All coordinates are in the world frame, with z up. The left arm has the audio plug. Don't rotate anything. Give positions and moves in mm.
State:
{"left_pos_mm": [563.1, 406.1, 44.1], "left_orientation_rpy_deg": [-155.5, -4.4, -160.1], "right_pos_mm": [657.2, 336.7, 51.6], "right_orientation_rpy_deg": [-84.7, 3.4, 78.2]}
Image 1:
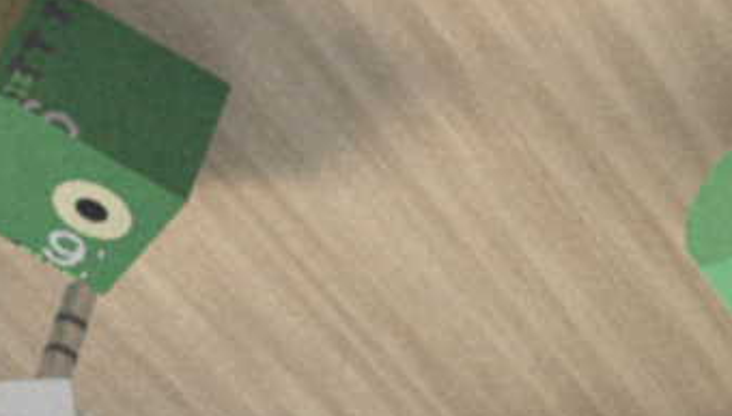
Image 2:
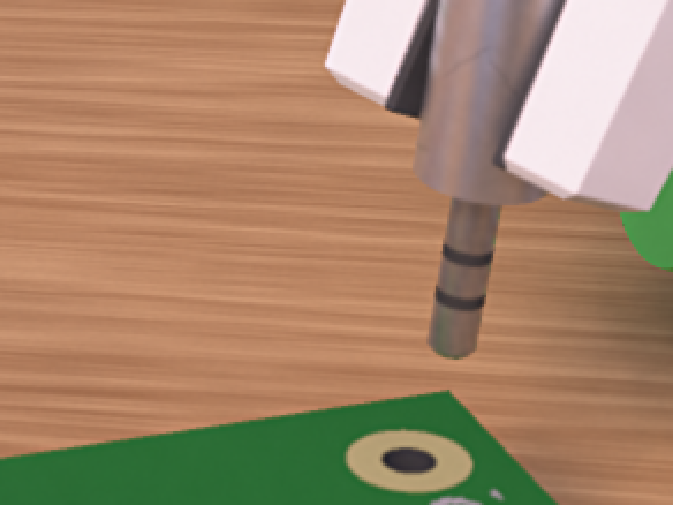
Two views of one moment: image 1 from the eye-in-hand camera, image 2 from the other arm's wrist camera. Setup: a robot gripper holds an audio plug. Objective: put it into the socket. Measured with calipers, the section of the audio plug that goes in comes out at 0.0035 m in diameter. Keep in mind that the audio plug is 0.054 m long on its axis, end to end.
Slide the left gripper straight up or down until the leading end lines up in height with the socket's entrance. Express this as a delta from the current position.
[0.0, 0.0, -8.9]
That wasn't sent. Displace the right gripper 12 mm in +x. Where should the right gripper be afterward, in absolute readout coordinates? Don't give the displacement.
[669.2, 336.7, 51.6]
